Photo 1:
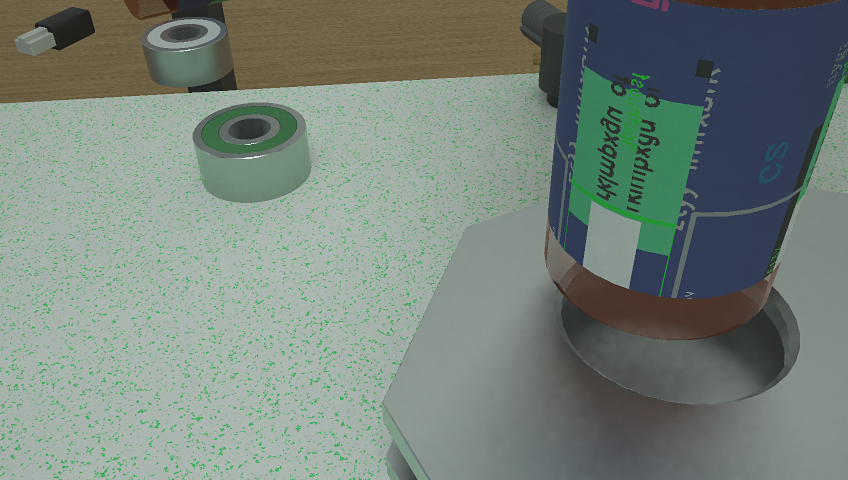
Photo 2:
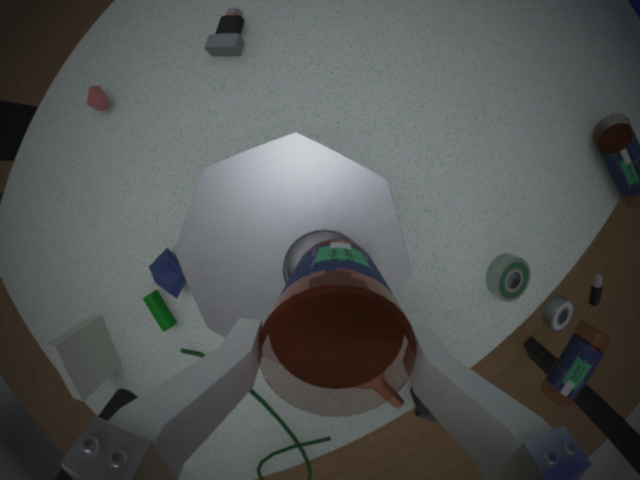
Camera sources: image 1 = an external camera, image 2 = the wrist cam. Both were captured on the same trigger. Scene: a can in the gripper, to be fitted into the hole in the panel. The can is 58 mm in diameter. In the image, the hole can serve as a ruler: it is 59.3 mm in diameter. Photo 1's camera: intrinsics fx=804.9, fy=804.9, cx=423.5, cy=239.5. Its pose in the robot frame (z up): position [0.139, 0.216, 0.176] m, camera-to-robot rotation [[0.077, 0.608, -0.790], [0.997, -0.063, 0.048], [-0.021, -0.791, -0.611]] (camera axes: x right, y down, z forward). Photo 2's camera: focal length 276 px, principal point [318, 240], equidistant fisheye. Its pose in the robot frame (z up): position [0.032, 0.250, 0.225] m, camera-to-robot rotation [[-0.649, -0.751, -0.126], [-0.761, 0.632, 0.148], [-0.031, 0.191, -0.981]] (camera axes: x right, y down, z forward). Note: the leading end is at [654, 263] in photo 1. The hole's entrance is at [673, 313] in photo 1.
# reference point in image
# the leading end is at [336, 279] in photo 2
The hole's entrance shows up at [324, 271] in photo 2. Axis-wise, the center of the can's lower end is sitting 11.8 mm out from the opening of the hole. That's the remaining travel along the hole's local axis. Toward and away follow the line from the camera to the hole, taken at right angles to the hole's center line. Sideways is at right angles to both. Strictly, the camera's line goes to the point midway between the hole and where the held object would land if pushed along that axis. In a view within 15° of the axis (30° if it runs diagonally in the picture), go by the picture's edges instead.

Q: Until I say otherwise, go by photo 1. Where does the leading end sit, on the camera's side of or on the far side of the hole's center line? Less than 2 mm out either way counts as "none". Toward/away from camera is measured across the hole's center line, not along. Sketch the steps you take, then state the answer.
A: Photo 1: leading end at [654, 263], hole at [673, 313]
Photo 2: leading end at [336, 279], hole at [324, 271]
Let g be the gap along the axis, d the offset away from photo 1's camera, and s the offset to the right in photo 1
s ≈ -7.5 mm
In photo 1 it looks 11.6 mm out along the axis: 0.75 g + 0.66 d + 0.01 s = 11.6
In photo 2 it looks 5.3 mm out along the axis: 0.3 g + 0.91 d + 0.28 s = 5.3
Solving: g = 11.8 mm, d = 4.2 mm
Answer: Far side

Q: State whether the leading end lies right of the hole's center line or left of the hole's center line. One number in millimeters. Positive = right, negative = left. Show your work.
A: Leading end at [654, 263], hole at [673, 313]
Gap along the axis ≈ 11.8 mm
Pushed straight in, it lands at [647, 297]
Its miss has a component of 28.9 px left
Scale that way ≈ 3.87 px/mm
Offset = 28.9 / 3.87 = 7.5 mm
Answer: -7.5

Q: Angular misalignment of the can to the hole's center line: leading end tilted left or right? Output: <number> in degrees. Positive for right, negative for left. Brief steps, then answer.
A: Leading end at [654, 263]
50 mm back along its center line: [689, 98]
If it were straight, that would be at [688, 93]
The difference has a component of 2.9 px right
At about 4.62 px/mm, that's 2.9 / 4.62 = 0.6 mm
Its tail end leans asin(0.6 / 50) = 1° that way, so its leading end points left
Answer: -1

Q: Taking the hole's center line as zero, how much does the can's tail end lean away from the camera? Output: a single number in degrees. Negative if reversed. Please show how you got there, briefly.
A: If it were straight, the can would be seen about 52° from end-on
It's seen about 49° from end-on
Its tail end leans 52 - 49 = 3° towards the camera, so its leading end points away from the camera
Answer: -3
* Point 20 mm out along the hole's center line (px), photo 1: [686, 254]
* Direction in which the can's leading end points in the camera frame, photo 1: [0.03, 0.76, 0.65]
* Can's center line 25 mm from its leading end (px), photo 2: [336, 290]
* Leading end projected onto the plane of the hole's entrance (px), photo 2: [335, 274]

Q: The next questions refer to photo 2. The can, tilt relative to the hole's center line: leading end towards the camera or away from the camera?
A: Away

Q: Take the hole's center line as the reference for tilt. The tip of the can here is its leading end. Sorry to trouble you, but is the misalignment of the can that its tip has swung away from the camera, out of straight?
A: Yes
